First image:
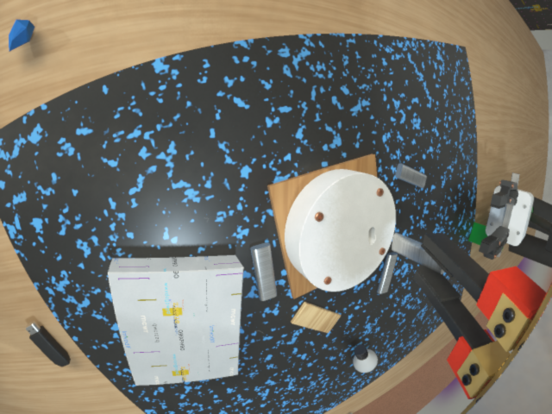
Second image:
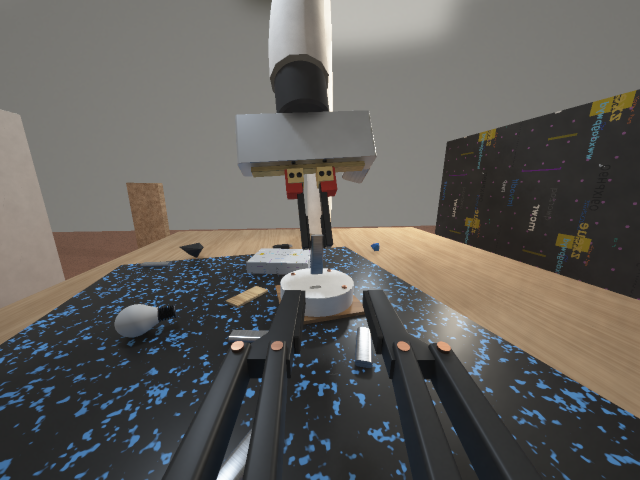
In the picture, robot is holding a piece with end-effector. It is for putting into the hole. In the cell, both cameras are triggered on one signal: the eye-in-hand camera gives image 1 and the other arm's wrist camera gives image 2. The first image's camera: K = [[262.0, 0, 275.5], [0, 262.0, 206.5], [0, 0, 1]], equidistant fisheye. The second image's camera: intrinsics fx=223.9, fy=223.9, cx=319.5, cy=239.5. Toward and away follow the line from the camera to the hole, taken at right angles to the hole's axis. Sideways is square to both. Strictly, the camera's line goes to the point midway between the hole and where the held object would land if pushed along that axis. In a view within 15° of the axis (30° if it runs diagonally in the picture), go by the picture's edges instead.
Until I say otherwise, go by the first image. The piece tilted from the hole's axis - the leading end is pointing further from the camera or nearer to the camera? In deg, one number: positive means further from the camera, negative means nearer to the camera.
0
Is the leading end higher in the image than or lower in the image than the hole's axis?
higher
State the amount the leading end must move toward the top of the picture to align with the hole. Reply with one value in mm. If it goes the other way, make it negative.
-3.2
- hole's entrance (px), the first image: x=372, y=235
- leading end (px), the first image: x=395, y=241
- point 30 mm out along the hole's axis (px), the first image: x=402, y=250
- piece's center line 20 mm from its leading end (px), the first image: x=417, y=251
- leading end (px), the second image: x=316, y=273
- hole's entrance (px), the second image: x=315, y=287
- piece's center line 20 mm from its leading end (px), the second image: x=316, y=255
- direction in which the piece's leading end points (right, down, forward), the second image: [-0.02, 0.97, 0.24]
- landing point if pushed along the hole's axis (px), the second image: x=316, y=289
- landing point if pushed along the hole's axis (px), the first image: x=376, y=233
